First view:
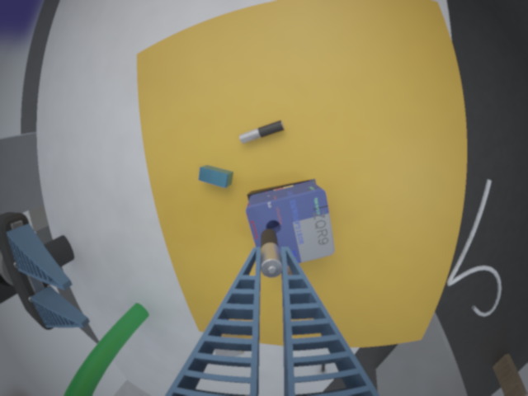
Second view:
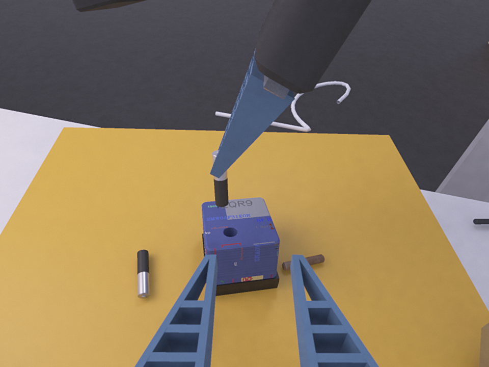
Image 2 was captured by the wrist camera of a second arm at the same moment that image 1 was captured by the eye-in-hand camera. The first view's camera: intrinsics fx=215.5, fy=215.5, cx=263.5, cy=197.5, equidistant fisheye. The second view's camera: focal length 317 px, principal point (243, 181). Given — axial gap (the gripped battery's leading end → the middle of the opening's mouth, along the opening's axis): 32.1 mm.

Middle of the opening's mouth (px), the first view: (273, 227)
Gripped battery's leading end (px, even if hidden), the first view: (268, 235)
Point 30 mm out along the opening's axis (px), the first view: (274, 243)
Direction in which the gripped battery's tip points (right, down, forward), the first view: [-0.01, -0.20, 0.98]
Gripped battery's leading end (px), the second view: (221, 203)
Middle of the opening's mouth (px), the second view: (230, 231)
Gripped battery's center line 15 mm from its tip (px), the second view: (221, 187)
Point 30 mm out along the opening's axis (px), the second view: (230, 203)
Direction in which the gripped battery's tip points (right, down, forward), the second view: [0.01, 0.86, 0.50]
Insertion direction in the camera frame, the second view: [-0.02, 0.85, 0.53]
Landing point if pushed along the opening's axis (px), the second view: (222, 234)
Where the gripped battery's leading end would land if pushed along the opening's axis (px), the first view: (268, 220)
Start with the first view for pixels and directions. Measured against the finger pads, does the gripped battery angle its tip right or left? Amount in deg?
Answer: 2° left
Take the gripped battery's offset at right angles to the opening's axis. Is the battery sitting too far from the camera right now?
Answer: No
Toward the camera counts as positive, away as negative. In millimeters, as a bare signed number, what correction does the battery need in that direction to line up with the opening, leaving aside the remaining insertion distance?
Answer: -6
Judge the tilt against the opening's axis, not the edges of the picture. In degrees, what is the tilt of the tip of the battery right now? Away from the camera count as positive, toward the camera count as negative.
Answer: +2°
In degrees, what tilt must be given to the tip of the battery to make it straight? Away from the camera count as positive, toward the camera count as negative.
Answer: -2°
